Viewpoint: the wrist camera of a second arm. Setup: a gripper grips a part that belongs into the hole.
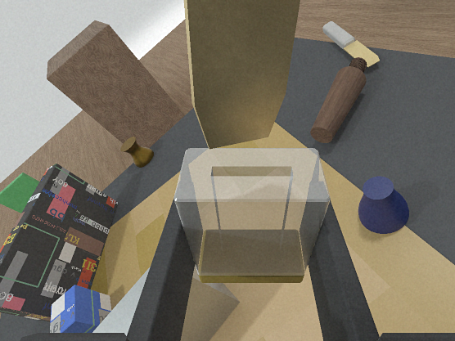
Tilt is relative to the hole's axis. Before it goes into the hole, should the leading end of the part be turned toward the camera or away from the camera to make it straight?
away
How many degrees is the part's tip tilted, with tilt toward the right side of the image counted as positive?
-4°
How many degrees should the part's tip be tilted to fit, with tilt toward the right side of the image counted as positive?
4°
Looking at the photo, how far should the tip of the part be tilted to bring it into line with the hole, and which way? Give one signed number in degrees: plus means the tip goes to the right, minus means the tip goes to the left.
4°
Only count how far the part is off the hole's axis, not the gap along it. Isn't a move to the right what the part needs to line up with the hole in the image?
Yes
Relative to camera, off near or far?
Near
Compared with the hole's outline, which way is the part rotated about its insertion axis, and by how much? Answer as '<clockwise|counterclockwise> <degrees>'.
counterclockwise 27
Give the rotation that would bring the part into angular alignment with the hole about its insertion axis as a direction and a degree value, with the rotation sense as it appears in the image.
clockwise 27 deg
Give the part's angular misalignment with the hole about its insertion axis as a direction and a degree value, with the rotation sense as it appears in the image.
anticlockwise 27 deg
